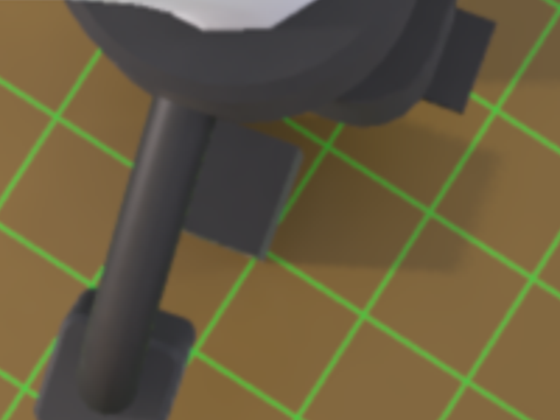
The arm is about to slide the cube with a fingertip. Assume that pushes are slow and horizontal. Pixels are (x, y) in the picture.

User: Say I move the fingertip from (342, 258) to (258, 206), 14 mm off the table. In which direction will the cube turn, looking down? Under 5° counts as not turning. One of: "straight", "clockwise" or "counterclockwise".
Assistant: straight
